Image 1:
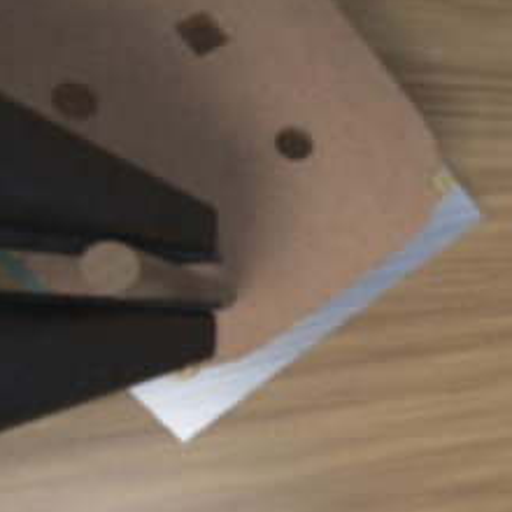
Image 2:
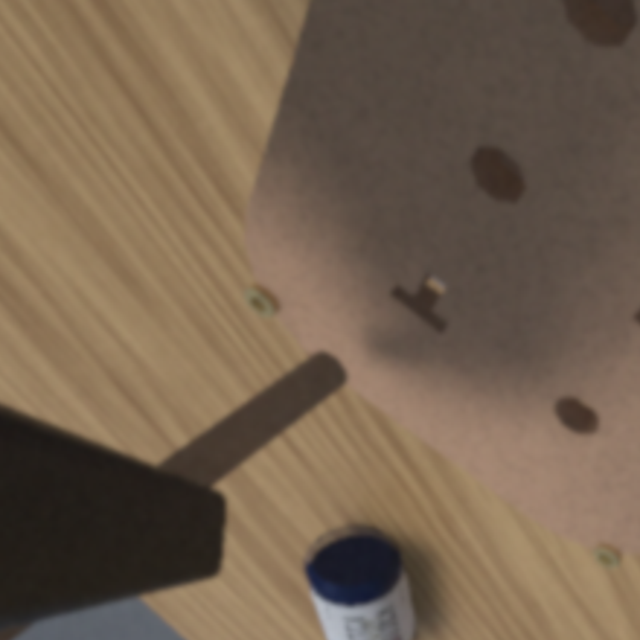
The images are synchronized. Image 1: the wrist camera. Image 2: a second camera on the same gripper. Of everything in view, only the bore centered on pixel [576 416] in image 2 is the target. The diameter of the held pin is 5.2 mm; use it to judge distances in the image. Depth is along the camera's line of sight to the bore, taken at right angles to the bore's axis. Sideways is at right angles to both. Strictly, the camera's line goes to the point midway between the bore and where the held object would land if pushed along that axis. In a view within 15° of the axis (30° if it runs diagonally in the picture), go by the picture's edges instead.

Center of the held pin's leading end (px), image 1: [220, 296]
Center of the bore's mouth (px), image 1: [294, 143]
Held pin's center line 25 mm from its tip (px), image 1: [182, 286]
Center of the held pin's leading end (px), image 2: [329, 369]
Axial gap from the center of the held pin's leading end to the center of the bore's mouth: 6.8 mm
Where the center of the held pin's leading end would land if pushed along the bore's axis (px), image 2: [359, 338]
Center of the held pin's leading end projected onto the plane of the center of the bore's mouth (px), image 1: [221, 297]

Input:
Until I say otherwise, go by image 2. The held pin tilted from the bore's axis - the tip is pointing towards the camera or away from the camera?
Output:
Away

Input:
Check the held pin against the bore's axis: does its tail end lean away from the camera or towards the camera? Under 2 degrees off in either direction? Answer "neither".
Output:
Towards

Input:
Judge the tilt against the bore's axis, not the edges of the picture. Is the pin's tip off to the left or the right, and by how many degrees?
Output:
The right, 6°

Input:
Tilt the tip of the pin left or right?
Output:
Left
